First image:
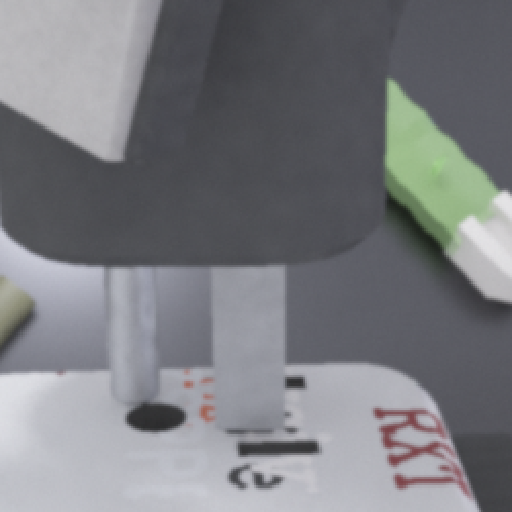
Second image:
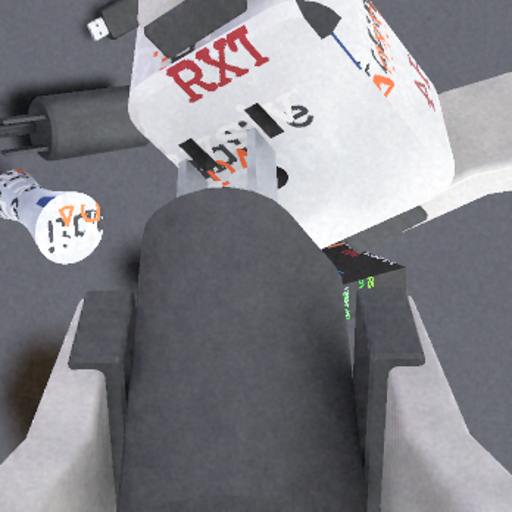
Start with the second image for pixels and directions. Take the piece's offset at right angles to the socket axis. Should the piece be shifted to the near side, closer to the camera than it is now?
Yes
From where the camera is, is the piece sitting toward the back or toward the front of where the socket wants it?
back
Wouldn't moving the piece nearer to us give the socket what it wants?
Yes
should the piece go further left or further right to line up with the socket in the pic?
further right
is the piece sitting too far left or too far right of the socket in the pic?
too far left
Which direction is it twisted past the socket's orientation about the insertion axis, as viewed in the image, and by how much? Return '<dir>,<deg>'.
clockwise,4
